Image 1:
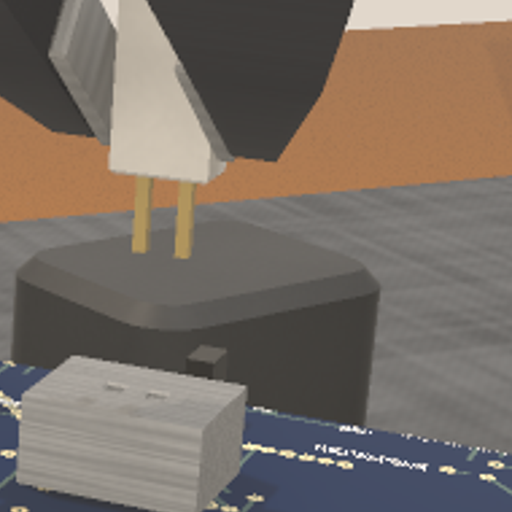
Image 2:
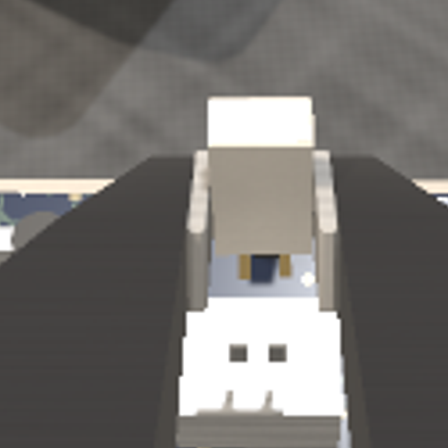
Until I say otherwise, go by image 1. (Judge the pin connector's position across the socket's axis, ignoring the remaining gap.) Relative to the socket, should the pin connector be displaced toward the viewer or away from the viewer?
Toward the viewer

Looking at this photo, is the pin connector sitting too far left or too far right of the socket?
It's sitting too far right.
